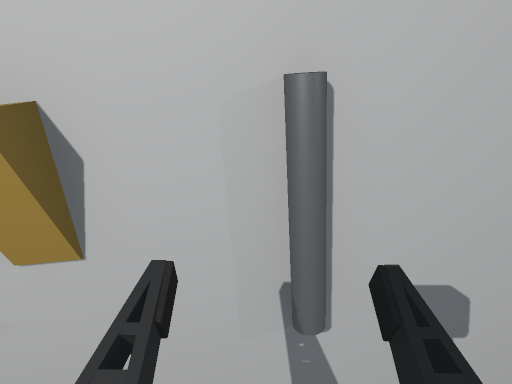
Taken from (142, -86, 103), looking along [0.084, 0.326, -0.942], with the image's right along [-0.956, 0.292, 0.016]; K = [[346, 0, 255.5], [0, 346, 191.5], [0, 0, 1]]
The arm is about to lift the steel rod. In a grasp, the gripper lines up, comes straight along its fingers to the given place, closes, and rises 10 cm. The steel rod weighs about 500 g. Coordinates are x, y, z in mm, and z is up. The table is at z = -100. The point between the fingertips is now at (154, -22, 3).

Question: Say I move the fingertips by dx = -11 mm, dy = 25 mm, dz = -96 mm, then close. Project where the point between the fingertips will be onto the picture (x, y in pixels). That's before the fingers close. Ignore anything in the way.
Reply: (293, 214)

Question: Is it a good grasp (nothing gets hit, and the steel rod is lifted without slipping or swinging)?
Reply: Yes.
